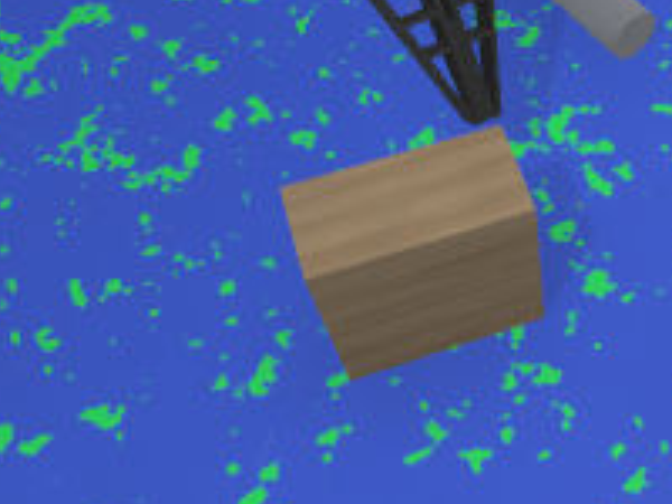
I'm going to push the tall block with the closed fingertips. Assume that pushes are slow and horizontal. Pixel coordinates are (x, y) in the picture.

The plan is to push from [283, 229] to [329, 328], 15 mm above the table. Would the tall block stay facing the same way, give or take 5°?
No.

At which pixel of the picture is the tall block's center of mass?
[422, 258]
